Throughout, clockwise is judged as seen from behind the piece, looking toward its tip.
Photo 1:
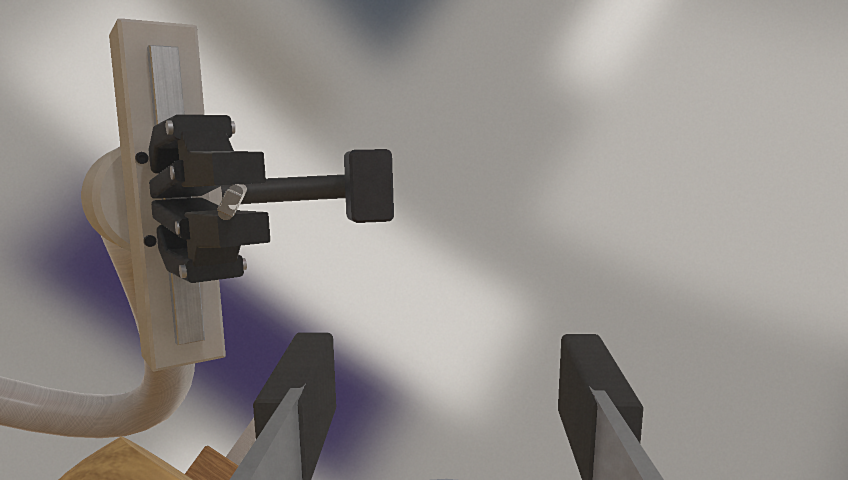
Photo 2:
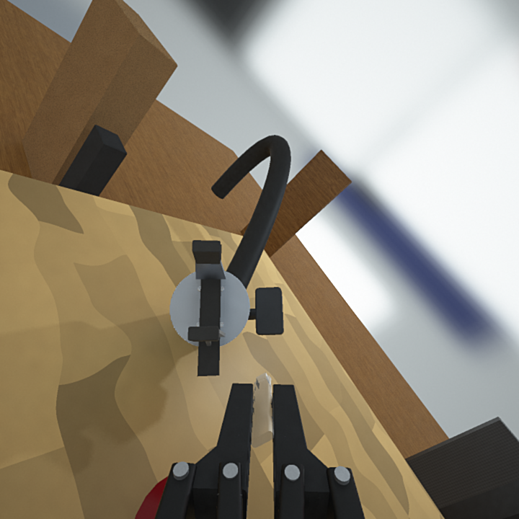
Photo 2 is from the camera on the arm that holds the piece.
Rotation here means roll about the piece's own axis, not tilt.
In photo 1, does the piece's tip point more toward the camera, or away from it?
toward

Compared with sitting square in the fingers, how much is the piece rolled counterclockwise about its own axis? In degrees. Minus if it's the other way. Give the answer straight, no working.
29
